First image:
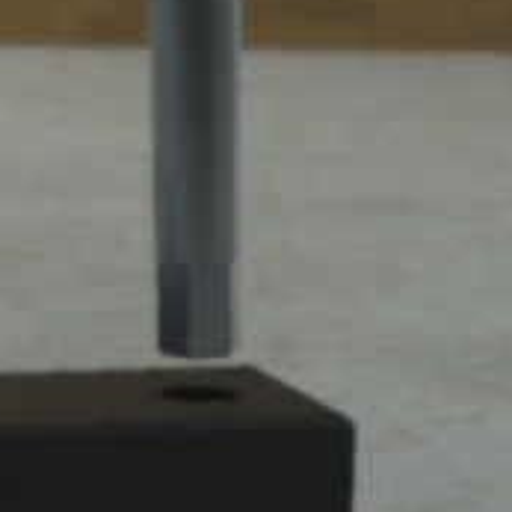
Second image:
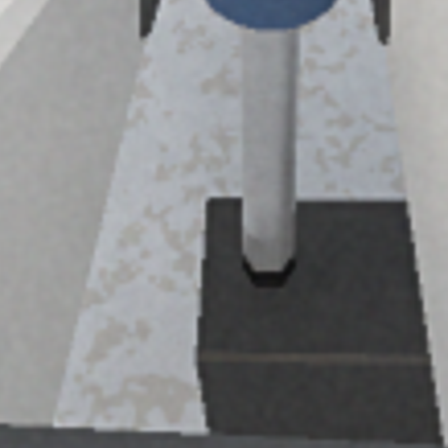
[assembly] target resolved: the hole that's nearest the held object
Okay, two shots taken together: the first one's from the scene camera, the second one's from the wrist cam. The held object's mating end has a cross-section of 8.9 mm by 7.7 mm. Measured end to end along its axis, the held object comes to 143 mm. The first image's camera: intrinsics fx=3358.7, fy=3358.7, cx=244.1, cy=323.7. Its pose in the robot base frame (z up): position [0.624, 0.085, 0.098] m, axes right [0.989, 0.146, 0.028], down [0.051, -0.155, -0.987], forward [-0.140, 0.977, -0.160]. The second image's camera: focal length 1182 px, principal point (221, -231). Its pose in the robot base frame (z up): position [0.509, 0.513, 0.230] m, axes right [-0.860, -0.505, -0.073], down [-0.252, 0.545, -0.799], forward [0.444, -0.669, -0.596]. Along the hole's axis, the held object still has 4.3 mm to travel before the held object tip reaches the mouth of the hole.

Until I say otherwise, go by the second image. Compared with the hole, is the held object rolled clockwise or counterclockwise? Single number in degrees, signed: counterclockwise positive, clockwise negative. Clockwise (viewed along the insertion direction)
0
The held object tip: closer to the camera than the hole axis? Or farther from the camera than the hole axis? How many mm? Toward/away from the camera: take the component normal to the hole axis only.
Closer, 0.2 mm
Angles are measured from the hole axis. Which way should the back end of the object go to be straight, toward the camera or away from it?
Toward the camera, by 2°.
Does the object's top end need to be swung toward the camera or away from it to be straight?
The top end needs to be swung toward the camera.
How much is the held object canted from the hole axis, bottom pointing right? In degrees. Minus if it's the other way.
-3
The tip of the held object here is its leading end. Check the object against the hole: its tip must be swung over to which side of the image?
Right
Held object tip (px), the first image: (199, 352)
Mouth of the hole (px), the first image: (198, 393)
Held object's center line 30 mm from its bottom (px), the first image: (195, 58)
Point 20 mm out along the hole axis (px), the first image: (204, 199)
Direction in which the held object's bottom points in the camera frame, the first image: [0.01, 0.98, 0.21]
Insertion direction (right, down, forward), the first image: [-0.03, 0.99, 0.16]
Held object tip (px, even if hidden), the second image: (267, 252)
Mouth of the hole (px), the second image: (269, 264)
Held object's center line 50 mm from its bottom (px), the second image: (269, 55)
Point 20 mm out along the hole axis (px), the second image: (263, 198)
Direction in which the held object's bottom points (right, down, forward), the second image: [0.02, 0.82, 0.57]
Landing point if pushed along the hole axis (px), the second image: (269, 265)
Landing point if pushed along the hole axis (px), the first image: (198, 393)
